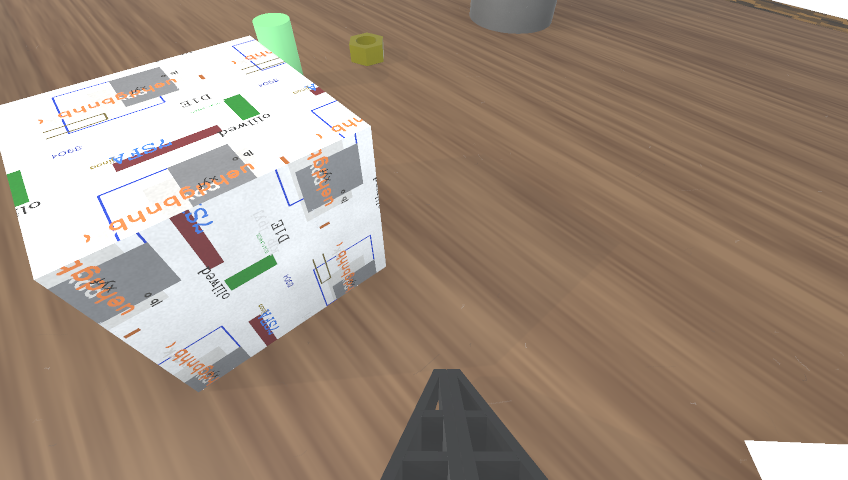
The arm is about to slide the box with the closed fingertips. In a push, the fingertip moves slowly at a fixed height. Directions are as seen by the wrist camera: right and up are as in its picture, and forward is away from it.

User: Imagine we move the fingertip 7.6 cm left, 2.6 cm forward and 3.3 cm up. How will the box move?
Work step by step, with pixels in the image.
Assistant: The push goes from (446, 379) to (261, 276).
In the image, it goes mostly left.
The center of mass is at (225, 202). Projected to the push's height, it's at (250, 247).
The push's line passes below the center of mass.
Pushing left, below the center of mass, turns it clockwise.
Answer: It slides, and turns clockwise by about 10° (seen from above).

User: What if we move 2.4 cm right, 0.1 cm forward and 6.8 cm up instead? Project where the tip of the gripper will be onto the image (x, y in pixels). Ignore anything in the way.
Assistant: (513, 183)

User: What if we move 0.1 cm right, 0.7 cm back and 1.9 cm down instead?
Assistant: (451, 444)
